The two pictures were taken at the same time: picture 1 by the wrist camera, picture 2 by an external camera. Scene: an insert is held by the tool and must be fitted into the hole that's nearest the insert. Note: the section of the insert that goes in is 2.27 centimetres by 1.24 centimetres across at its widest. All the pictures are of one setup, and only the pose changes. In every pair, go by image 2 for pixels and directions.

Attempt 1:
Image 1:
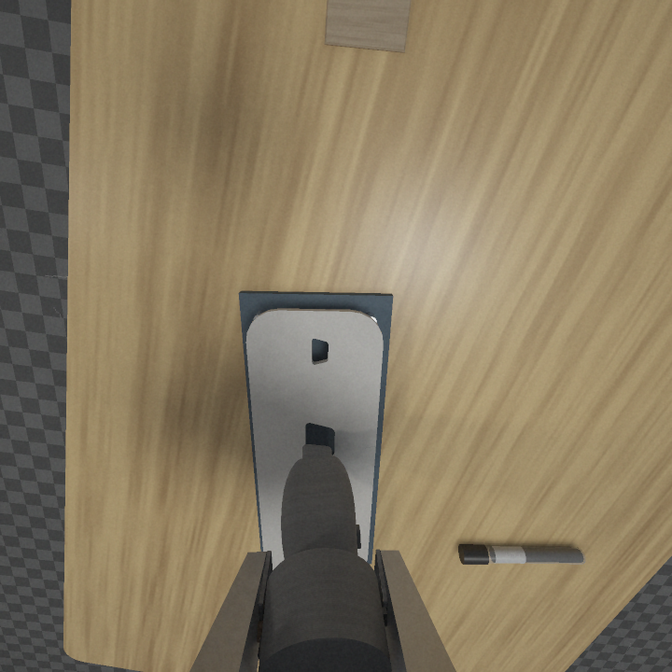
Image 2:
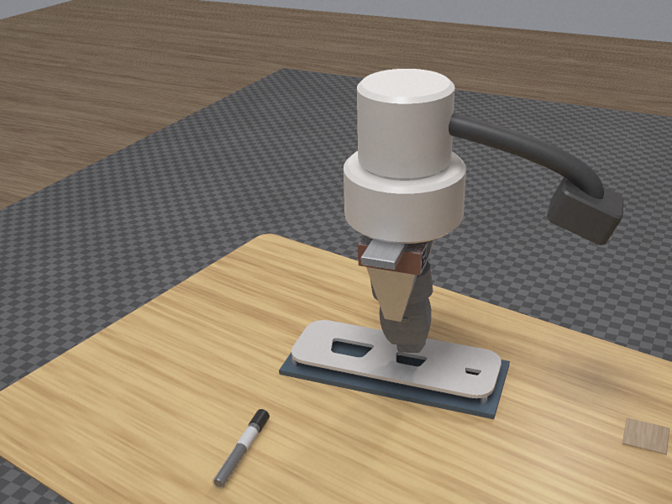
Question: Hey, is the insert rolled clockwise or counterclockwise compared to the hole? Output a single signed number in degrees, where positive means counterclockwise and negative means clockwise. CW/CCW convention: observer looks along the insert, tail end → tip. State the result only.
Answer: 5
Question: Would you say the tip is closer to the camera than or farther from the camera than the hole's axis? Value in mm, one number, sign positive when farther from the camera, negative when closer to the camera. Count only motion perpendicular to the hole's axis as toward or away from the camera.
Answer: 0
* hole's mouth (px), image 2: (409, 359)

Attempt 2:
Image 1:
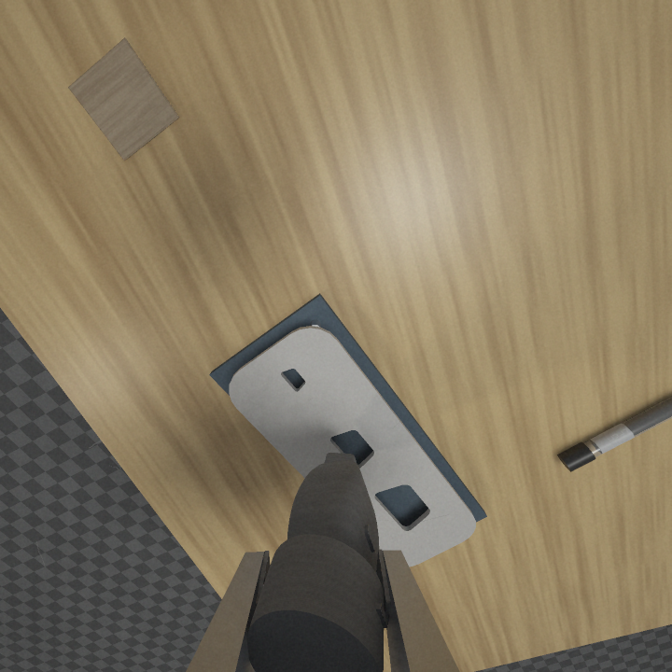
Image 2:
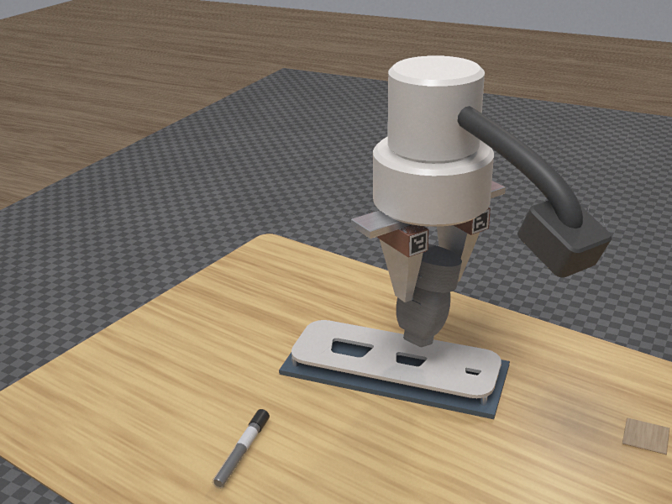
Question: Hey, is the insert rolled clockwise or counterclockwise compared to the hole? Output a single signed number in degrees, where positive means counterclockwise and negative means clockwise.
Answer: -18
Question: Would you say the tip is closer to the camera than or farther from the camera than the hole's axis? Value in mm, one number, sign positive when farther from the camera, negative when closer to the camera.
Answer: 2
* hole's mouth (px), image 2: (409, 359)

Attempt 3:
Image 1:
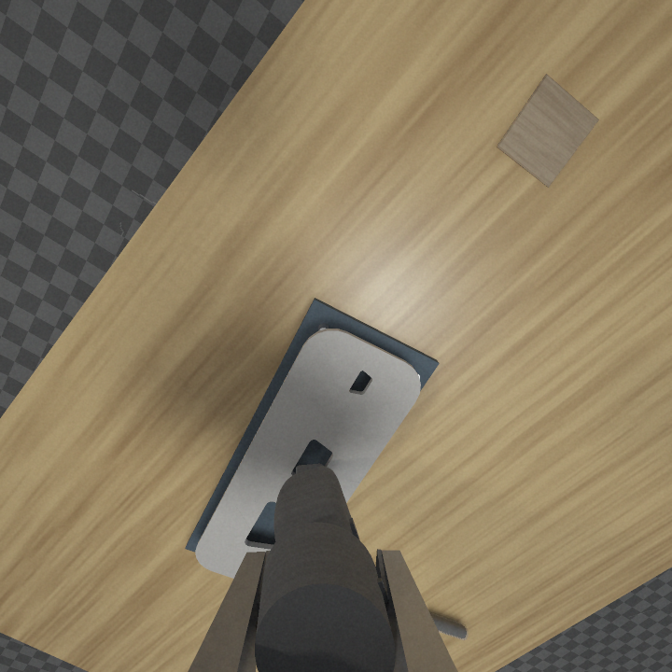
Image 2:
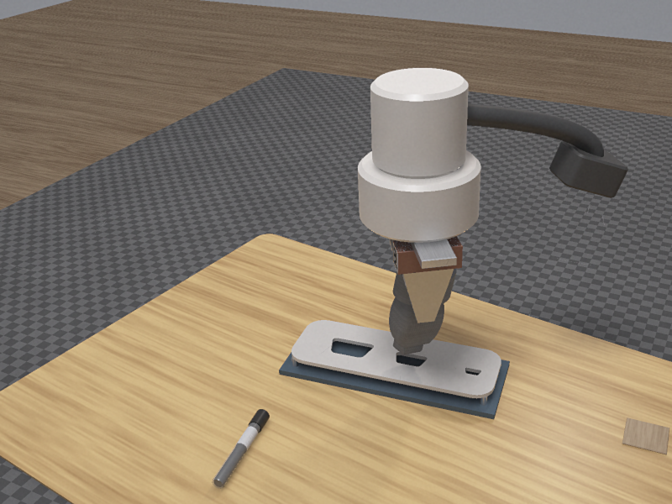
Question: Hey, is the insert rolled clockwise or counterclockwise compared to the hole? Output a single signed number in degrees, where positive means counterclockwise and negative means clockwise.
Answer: 44
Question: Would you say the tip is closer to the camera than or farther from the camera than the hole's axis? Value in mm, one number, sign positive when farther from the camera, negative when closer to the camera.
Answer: -2
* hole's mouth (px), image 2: (409, 359)

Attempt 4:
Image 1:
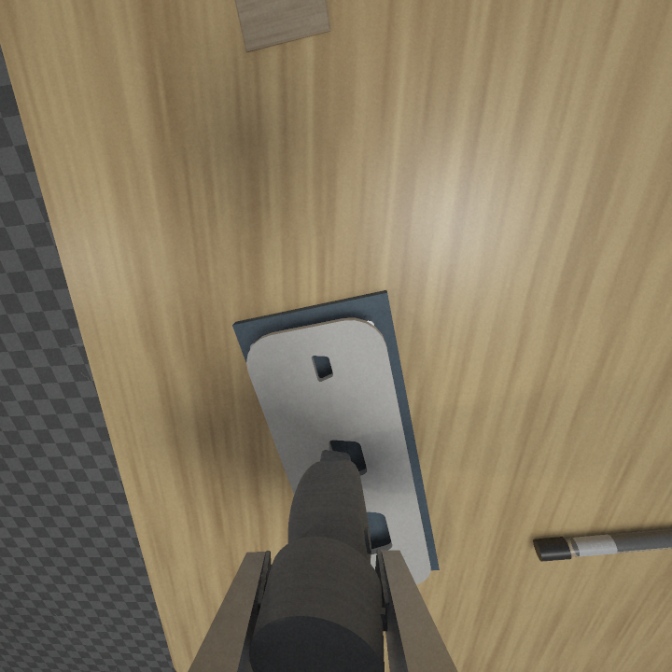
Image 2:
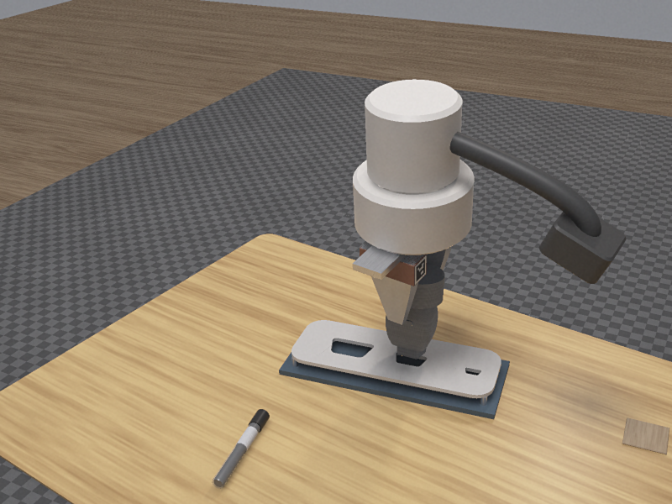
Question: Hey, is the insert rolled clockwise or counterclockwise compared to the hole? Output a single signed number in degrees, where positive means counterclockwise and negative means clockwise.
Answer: -4
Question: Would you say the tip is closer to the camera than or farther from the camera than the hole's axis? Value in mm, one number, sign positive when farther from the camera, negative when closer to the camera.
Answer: 5
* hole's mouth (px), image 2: (409, 359)
